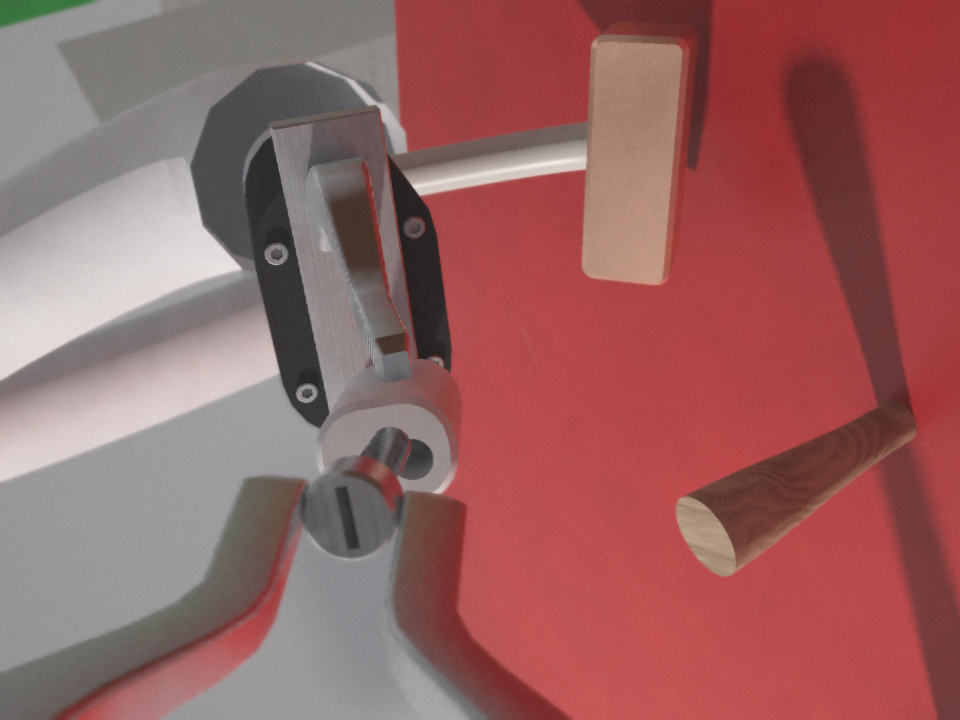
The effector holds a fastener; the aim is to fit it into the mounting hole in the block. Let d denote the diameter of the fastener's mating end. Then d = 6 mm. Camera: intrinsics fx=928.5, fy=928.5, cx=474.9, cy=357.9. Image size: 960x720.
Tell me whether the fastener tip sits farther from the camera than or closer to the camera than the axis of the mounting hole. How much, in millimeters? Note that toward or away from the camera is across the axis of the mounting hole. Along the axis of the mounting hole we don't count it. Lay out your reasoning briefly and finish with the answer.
Tip at (391, 445), mounting hole at (411, 459)
Gap along the axis ≈ 10.6 mm
Pushed straight in, it lands at (398, 424)
Its miss has a component of 29.7 px closer to the camera
Scale that way ≈ 6.16 px/mm
Offset = 29.7 / 6.16 = 4.8 mm
Answer: closer, 4.8 mm
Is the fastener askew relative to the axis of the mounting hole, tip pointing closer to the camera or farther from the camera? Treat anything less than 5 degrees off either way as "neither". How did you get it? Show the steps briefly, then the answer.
If it were straight, the fastener would be seen about 19° from end-on
It's seen about 22° from end-on
Its rear end leans 22 - 19 = 3° farther from the camera, so its tip points closer to the camera
Answer: neither
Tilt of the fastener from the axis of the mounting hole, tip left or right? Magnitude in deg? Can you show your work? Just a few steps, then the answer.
Tip at (391, 445)
20 mm back along its center line: (359, 497)
If it were straight, that would be at (374, 495)
The difference has a component of 13.7 px left
At about 8.18 px/mm, that's 13.7 / 8.18 = 1.7 mm
Its rear end leans asin(1.7 / 20) = 5° that way, so its tip points right
Answer: right, 5 degrees
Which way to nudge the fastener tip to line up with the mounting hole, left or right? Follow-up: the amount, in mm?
right, 3.5 mm
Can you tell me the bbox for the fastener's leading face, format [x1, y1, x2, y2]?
[371, 426, 411, 464]
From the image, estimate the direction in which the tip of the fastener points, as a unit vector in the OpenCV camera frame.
[0.11, -0.23, 0.97]
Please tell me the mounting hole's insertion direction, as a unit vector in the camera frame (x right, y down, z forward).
[0.01, -0.21, 0.98]
